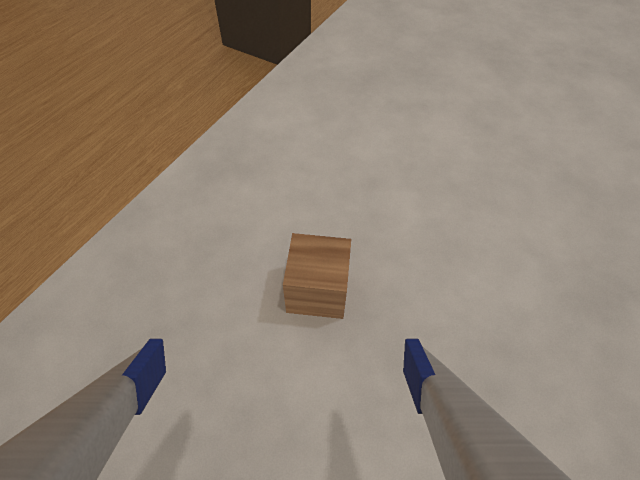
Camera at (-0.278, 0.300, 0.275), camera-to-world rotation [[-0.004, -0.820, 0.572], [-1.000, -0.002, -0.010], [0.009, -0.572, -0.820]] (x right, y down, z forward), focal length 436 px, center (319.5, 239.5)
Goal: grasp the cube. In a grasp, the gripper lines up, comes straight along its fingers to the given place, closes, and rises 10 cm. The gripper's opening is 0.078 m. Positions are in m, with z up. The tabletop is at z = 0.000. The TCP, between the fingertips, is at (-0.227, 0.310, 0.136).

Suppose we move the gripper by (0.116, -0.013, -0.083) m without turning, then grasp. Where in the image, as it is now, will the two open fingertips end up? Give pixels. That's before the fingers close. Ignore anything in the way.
(258, 224) and (381, 224)

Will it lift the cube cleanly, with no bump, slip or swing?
No.

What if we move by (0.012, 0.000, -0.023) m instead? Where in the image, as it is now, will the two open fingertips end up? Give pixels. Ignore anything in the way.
(188, 346) and (390, 346)

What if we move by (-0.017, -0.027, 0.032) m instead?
(224, 377) and (543, 376)
